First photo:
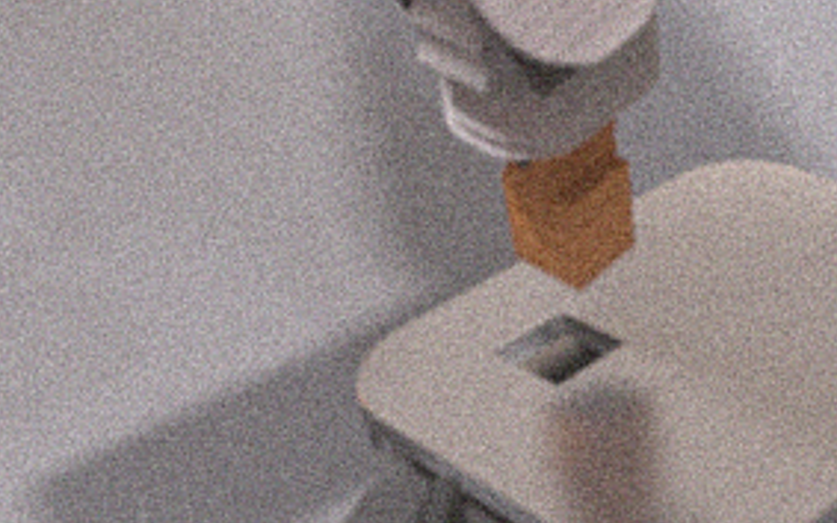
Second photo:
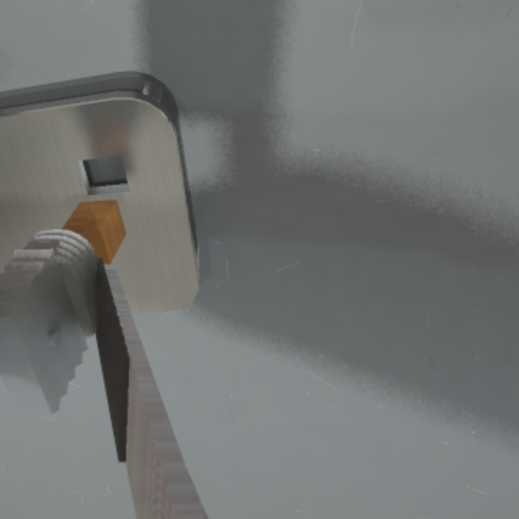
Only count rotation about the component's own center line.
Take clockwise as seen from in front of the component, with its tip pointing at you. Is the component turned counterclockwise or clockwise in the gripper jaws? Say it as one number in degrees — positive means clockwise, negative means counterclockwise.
18.5
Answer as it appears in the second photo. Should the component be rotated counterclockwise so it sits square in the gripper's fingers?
no
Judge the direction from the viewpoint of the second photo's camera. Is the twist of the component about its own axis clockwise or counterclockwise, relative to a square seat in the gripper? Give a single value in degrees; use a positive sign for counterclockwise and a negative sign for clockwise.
18.5
